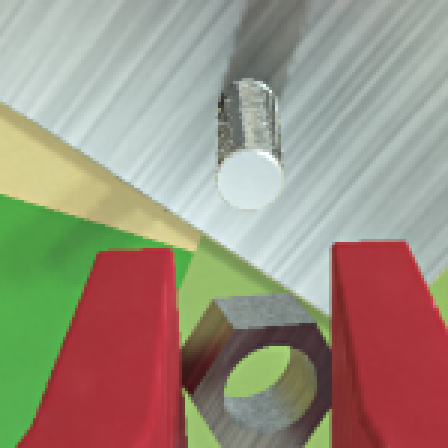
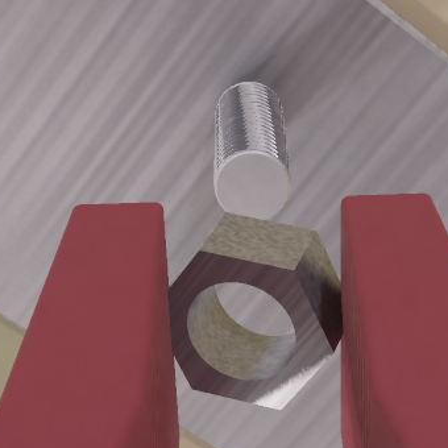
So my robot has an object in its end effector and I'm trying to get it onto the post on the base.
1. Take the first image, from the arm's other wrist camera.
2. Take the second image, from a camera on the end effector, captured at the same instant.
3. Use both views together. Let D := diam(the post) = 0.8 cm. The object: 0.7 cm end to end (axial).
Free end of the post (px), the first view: [249, 181]
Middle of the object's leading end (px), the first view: [246, 356]
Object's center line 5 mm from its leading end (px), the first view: [264, 381]
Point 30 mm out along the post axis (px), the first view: [253, 317]
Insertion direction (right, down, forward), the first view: [-0.03, -0.57, 0.82]
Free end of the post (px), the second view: [252, 187]
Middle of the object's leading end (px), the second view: [266, 289]
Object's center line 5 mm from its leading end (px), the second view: [247, 320]
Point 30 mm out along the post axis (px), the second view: [257, 320]
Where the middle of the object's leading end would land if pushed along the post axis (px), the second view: [258, 155]
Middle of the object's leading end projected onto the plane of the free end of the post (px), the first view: [243, 208]
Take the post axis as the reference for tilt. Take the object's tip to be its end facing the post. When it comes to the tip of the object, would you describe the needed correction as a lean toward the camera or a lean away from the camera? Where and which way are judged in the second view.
Away
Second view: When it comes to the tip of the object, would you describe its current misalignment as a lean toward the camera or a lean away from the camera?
Toward
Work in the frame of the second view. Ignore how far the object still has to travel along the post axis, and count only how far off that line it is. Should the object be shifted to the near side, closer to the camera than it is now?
No
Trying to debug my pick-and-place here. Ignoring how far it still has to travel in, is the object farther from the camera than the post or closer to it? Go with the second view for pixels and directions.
Closer
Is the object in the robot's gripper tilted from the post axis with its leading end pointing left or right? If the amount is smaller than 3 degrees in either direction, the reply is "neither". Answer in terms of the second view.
Right
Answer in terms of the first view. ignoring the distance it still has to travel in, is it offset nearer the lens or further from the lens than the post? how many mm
further from the lens, 3 mm
